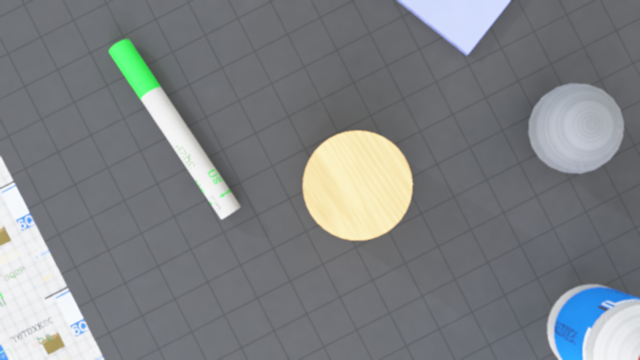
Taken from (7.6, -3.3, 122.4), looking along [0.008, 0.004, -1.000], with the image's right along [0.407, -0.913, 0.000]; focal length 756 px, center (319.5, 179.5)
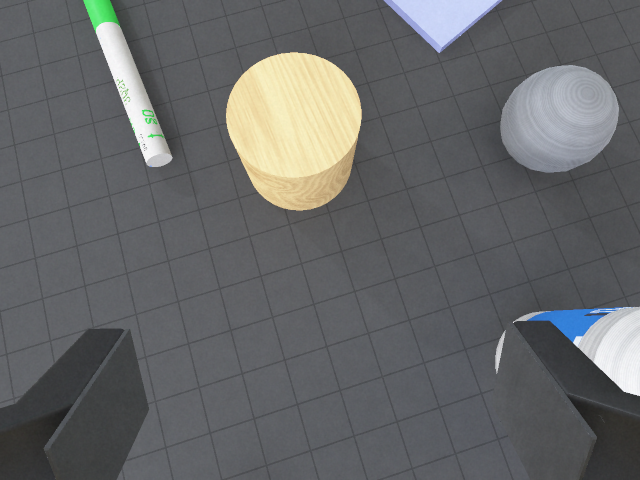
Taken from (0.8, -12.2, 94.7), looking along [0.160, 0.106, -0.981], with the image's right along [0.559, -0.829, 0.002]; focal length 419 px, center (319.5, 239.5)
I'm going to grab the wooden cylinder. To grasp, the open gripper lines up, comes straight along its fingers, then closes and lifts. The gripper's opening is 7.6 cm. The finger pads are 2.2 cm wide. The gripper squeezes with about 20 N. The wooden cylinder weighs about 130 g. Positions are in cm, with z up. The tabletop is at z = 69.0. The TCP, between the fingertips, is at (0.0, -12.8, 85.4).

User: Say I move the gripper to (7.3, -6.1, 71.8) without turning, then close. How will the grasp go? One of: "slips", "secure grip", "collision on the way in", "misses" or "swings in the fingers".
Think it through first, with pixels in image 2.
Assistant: Open fingertips: (227, 167) and (359, 164)
Their height above the table: 2.8 cm
Way in: clear.
The fingers overlap it by 3.8 cm from their tips.
Width at the pads: 6.6 cm
Once gripped, the pads press on it about 15° from head-on.
Weight: about 130 g
Center of mass: (297, 139)
The pads can hold that.
Answer: secure grip
